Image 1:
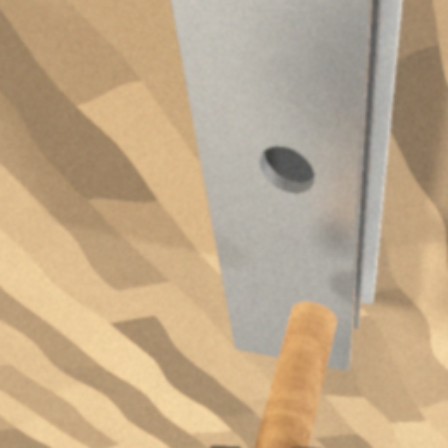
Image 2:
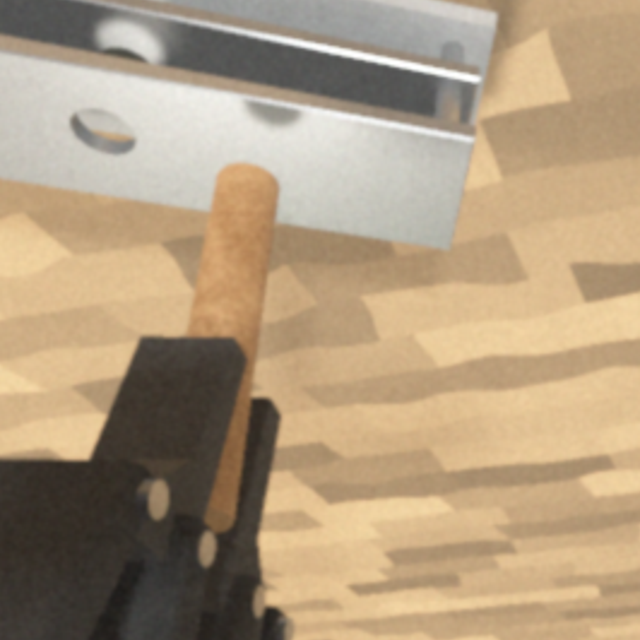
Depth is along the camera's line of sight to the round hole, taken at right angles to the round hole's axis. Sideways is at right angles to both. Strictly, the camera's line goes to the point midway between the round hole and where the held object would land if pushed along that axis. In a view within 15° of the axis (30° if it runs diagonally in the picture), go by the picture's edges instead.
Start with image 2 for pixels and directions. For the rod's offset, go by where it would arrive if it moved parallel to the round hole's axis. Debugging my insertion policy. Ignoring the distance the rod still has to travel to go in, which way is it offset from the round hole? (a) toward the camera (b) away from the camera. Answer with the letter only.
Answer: a
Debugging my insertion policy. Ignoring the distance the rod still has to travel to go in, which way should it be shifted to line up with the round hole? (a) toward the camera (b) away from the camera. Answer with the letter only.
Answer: b
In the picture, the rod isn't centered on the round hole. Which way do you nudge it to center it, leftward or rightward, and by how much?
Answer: Leftward, 26 mm
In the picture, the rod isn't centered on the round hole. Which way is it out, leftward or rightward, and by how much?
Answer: Rightward, 26 mm
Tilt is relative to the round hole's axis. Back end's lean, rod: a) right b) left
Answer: a
